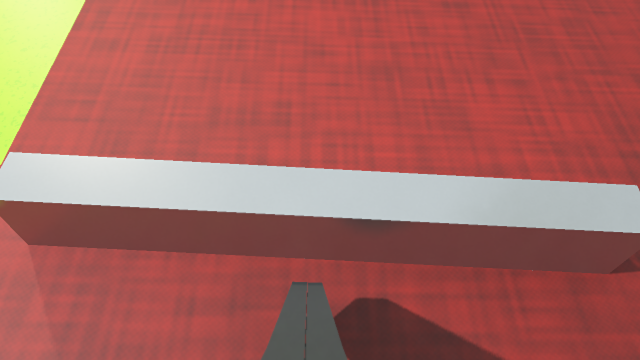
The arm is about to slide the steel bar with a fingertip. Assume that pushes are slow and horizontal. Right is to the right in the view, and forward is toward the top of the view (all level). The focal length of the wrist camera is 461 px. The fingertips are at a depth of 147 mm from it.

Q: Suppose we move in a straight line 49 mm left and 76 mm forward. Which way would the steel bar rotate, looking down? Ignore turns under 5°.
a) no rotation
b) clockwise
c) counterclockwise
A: b
